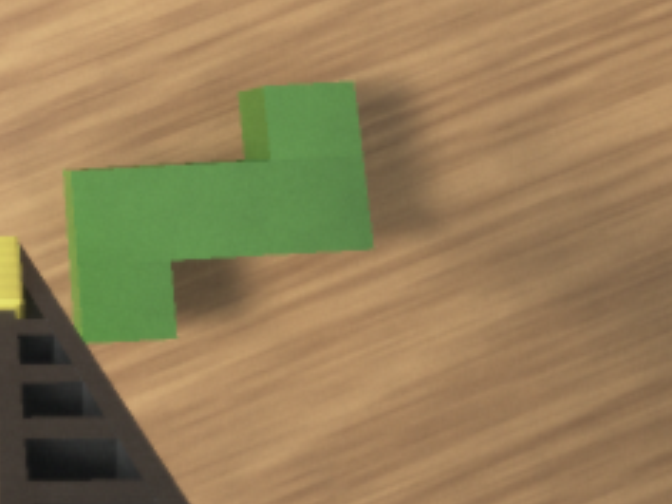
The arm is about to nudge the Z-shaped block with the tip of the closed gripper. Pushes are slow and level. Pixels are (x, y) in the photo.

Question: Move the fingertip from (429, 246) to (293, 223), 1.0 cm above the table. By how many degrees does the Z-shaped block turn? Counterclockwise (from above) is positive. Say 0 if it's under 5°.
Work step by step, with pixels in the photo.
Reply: In the photo, it goes mostly left.
The center of mass is at (209, 207).
The push's line passes through the center of mass.
Pushing left, through the center of mass, slides it with almost no turn.
Answer: 0
